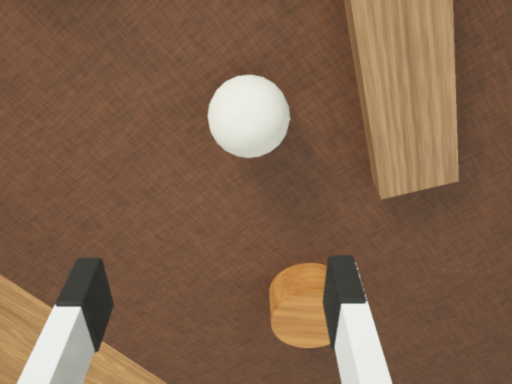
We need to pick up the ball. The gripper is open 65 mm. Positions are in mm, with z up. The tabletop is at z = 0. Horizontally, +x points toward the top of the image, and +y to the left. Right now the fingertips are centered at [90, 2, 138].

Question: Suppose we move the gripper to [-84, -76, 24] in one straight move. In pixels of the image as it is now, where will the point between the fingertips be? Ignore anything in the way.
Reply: [342, 338]

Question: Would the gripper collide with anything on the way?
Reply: Yes

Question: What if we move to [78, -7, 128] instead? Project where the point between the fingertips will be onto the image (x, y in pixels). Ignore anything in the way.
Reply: [248, 283]

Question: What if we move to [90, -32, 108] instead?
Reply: [315, 219]

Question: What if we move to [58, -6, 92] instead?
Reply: [245, 256]

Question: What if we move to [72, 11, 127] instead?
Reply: [196, 293]
